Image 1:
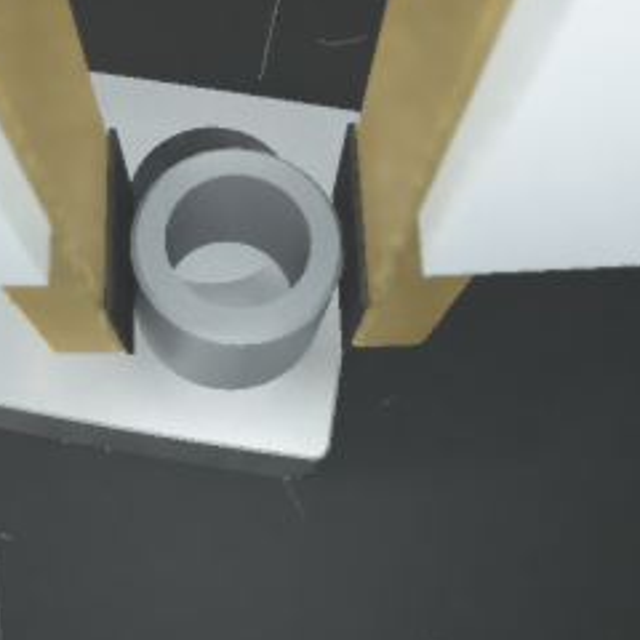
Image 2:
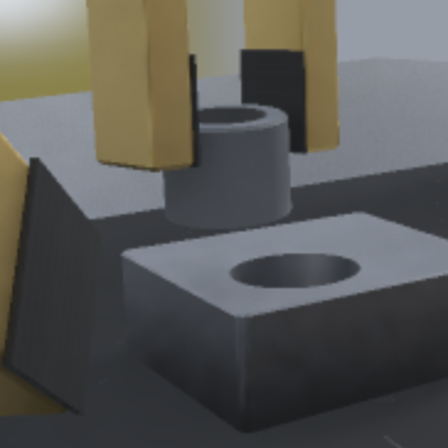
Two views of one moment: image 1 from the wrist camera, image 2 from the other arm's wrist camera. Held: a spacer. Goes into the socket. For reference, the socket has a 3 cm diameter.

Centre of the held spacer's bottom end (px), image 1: (228, 300)
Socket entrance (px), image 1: (212, 202)
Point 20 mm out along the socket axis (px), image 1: (212, 152)
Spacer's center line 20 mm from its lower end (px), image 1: (236, 249)
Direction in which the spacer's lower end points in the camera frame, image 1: [-0.08, 0.48, 0.87]
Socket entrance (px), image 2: (295, 269)
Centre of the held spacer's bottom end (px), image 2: (228, 210)
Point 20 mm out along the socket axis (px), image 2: (292, 185)
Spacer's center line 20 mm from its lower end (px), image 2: (225, 129)
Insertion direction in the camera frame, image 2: [0.00, 0.98, 0.20]
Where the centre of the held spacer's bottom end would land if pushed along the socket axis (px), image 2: (231, 255)
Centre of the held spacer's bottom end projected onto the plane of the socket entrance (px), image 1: (227, 320)
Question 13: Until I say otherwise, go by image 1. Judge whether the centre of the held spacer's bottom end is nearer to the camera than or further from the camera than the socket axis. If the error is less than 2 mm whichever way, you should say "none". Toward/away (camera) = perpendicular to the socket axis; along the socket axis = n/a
Nearer
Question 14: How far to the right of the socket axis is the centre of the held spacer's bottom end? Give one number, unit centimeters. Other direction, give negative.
0.31
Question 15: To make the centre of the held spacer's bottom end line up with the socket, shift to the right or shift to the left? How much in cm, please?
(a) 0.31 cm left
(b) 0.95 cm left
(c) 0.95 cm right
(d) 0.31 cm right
a
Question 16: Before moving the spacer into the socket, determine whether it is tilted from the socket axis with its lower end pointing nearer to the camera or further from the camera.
Nearer
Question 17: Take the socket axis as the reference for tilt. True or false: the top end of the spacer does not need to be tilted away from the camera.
True
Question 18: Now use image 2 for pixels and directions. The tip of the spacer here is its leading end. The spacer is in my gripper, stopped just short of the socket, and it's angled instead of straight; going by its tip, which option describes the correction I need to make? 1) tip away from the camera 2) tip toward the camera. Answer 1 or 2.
2
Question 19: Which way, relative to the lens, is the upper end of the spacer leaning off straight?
Toward the lens
